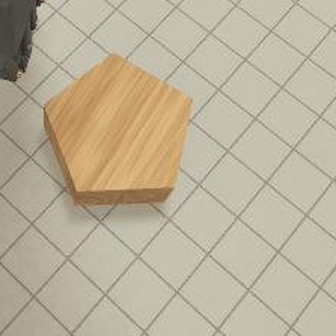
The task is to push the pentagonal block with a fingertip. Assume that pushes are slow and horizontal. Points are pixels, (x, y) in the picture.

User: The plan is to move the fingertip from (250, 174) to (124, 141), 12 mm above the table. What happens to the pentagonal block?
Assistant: It slides along with almost no turn.
